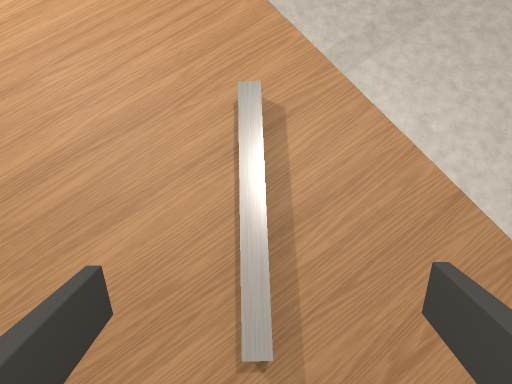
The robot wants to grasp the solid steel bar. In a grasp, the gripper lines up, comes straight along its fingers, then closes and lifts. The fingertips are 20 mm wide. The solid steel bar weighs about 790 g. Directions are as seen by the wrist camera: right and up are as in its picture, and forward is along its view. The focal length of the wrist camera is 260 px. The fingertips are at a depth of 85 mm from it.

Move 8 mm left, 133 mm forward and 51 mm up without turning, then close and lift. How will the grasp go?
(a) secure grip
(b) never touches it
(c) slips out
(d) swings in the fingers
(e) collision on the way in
a

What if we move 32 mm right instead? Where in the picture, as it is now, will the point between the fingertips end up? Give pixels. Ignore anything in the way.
(362, 289)

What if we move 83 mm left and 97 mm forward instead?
(141, 237)

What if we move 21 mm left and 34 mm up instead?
(199, 184)

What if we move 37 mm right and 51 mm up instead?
(378, 133)
